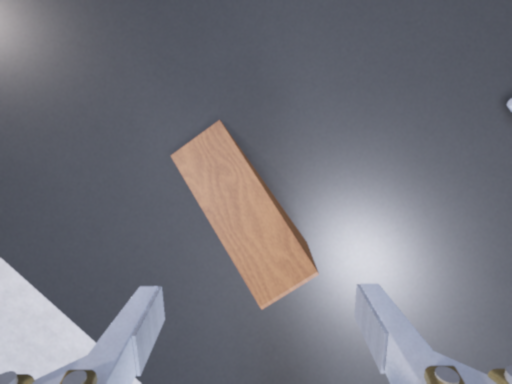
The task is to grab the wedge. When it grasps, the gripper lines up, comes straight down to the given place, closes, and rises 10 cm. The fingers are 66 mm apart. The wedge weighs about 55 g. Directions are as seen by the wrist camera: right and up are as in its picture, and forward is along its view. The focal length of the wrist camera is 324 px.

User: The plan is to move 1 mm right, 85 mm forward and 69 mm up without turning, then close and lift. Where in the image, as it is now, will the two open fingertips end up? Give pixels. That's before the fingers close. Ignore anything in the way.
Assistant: (205, 141) and (313, 139)

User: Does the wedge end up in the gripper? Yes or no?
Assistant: No

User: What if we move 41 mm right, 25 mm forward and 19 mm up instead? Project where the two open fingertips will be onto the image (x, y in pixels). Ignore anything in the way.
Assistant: (276, 237) and (433, 235)

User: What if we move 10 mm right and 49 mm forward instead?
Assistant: (212, 268) and (345, 267)

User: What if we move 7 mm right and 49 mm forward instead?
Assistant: (206, 269) and (339, 267)

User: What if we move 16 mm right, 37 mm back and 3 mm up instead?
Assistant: (187, 343) and (473, 339)

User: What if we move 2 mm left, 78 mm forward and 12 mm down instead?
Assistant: (198, 277) and (311, 276)

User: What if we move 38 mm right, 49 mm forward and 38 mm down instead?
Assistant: (268, 345) and (401, 343)
